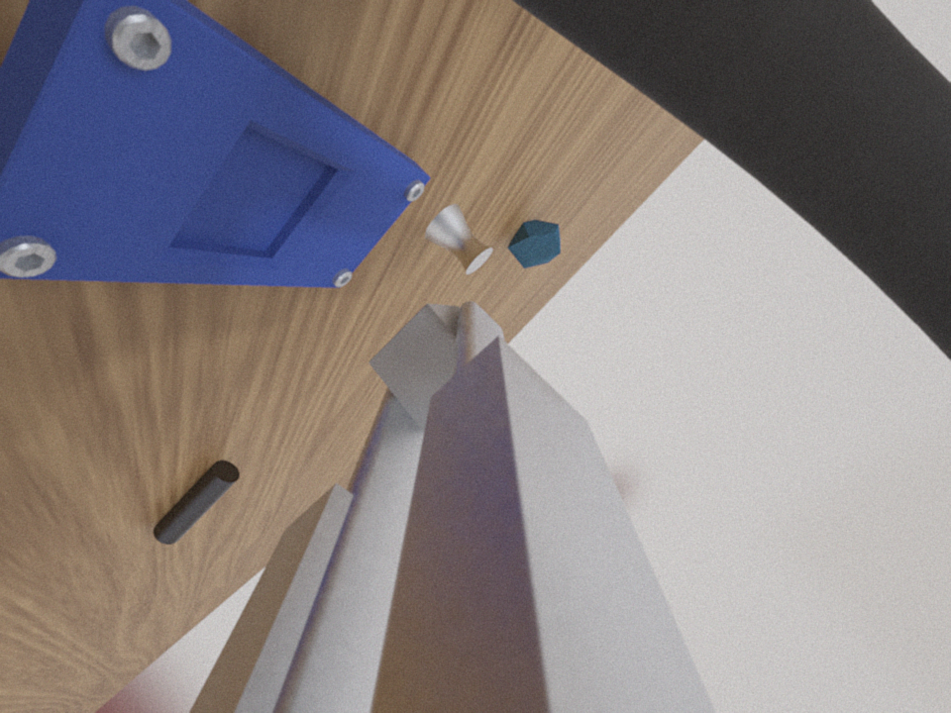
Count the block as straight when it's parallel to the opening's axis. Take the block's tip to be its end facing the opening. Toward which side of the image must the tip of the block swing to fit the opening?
Left
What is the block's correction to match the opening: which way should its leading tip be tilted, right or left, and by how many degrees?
Left, 3 degrees
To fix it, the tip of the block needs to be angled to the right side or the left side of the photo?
It needs to be angled to the left side.
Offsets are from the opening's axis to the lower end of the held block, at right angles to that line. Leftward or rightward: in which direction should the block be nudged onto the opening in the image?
Leftward
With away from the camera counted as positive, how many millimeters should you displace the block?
-40.7 mm
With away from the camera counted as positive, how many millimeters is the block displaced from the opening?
40.7 mm
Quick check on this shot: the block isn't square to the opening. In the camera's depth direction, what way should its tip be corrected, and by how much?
Toward the camera, 2°
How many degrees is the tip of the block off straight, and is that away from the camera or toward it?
2°, away from the camera
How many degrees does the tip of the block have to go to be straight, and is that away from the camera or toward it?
2°, toward the camera
